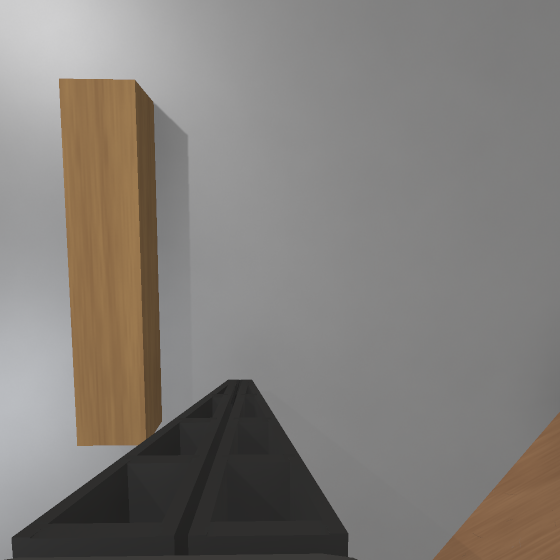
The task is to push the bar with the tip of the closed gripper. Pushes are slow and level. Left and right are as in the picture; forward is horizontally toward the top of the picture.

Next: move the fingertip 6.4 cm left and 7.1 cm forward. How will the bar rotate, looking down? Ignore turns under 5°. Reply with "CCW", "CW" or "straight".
straight
